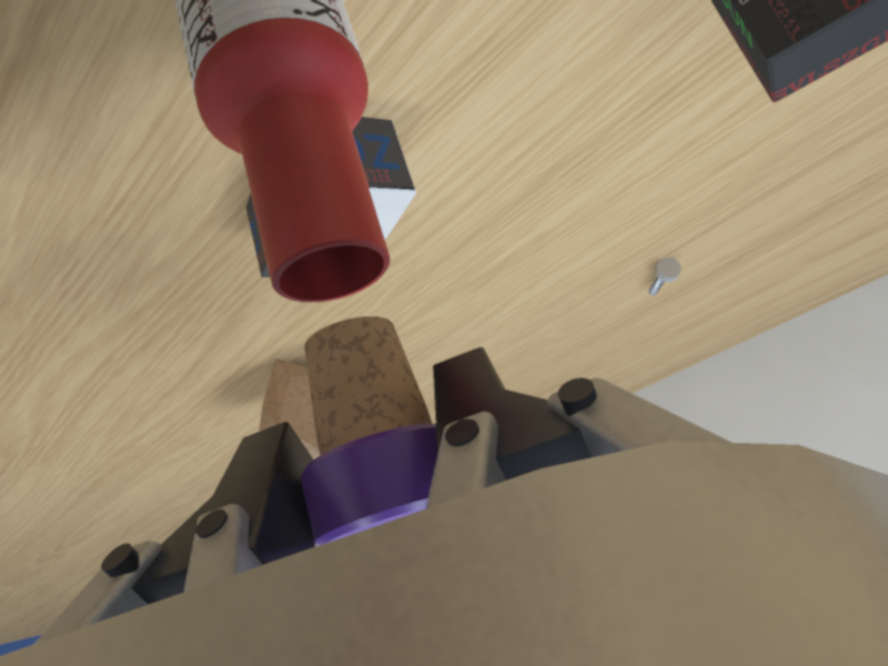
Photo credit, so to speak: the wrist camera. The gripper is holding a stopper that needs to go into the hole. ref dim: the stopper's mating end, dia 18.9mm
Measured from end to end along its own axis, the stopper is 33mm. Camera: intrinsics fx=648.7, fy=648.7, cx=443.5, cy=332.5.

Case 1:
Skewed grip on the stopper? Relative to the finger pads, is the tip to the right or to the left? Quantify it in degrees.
0°
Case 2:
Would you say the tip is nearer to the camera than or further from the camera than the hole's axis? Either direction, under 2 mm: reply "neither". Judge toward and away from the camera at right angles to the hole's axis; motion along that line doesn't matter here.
neither
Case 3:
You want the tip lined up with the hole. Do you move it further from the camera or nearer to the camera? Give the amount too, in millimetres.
0.1 mm nearer
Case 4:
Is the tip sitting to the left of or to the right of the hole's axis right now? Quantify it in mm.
0.0 mm
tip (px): [349, 337]
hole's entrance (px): [332, 274]
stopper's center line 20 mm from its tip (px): [378, 446]
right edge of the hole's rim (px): [384, 261]
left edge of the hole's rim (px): [280, 287]
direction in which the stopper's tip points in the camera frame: [-0.29, -0.89, 0.35]
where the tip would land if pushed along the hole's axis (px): [332, 274]
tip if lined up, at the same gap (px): [349, 337]
